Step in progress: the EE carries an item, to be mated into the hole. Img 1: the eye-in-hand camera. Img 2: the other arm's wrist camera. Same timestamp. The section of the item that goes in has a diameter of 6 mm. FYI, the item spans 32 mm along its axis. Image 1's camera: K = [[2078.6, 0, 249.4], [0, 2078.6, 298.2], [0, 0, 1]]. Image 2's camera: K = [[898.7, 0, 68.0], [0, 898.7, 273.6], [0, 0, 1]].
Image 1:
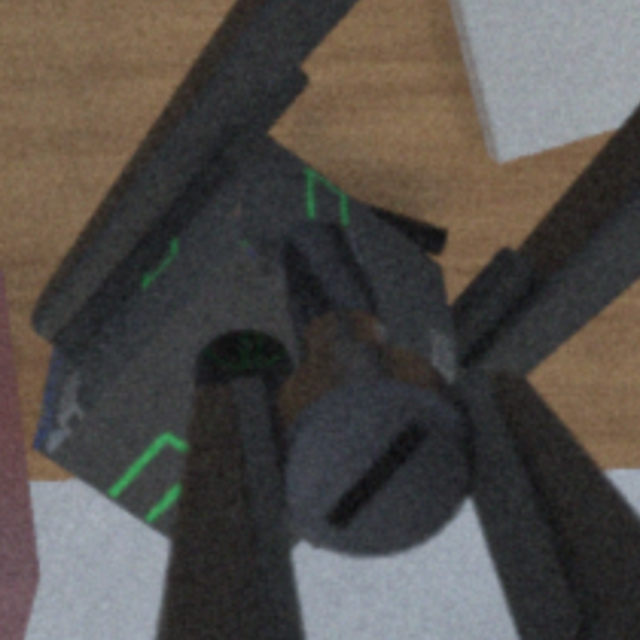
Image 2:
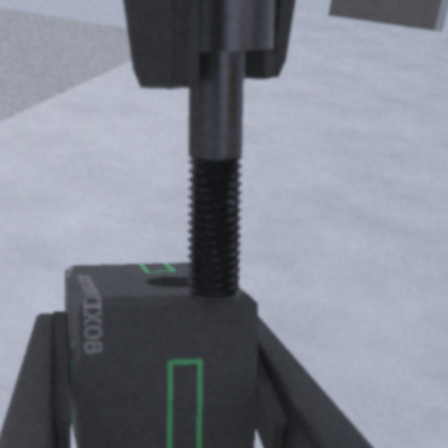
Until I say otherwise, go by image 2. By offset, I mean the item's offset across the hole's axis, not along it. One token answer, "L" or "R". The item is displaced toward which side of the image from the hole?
R

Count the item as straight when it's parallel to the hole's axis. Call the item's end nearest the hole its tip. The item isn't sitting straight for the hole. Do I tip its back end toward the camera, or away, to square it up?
Away

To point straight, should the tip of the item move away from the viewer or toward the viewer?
toward

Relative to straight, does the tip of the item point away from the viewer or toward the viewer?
away

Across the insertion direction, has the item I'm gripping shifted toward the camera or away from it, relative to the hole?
It has shifted toward the camera.
